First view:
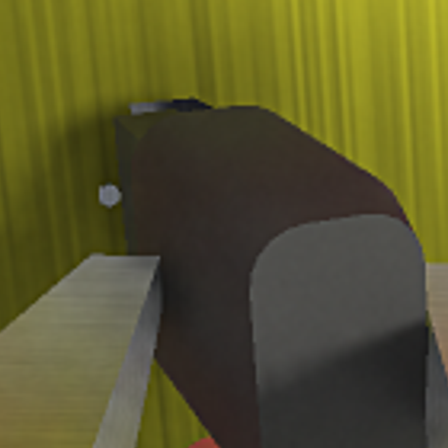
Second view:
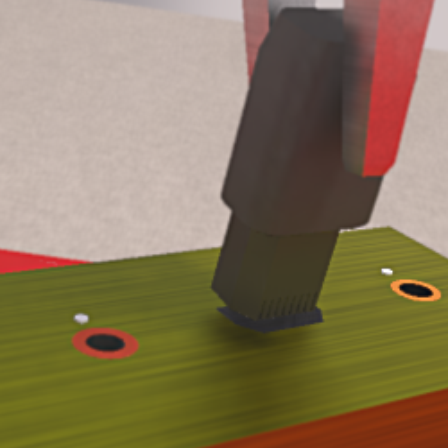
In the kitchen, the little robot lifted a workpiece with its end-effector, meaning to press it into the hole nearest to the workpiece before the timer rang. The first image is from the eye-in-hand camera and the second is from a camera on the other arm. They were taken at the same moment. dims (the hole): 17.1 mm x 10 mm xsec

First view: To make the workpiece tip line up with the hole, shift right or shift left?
Right
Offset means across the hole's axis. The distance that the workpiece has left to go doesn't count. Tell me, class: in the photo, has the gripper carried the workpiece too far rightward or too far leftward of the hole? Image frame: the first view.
It has carried it too far leftward.
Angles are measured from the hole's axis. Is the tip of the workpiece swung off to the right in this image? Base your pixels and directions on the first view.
No.
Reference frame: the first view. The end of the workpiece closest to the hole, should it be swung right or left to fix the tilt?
It should be swung right.
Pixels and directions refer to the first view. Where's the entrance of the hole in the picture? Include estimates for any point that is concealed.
[191, 186]
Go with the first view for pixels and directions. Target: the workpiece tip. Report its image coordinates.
[171, 195]
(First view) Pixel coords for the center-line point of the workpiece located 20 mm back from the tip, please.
[230, 252]
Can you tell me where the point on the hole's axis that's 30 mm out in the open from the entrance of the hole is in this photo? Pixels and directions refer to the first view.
[222, 282]
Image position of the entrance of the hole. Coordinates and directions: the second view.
[275, 314]
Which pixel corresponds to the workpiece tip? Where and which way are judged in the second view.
[268, 299]
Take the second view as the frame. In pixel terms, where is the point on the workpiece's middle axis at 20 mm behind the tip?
[300, 192]
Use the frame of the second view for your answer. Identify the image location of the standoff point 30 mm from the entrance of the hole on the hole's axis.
[304, 136]
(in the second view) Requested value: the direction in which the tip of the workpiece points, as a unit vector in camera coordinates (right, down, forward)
[-0.24, 0.88, 0.42]
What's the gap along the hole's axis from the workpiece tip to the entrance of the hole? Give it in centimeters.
0.17 cm
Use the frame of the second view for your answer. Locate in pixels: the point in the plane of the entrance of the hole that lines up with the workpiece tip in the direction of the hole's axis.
[267, 309]
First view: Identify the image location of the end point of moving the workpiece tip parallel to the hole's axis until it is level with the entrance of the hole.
[170, 191]
